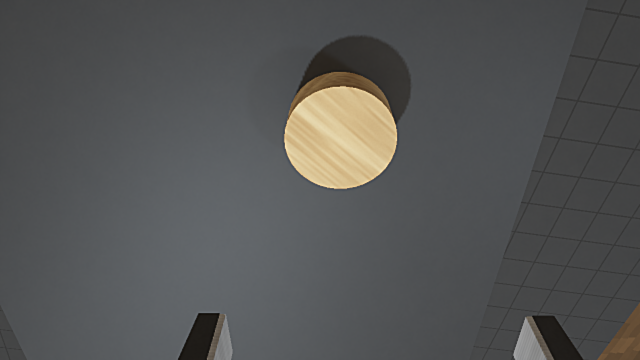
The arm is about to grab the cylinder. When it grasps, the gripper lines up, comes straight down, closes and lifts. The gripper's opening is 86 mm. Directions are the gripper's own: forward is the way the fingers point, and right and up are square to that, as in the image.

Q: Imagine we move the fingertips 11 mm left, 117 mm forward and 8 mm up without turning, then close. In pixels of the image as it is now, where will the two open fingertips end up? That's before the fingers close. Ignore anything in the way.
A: (252, 139) and (417, 139)

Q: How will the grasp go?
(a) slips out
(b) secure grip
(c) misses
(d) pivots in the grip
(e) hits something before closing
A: c
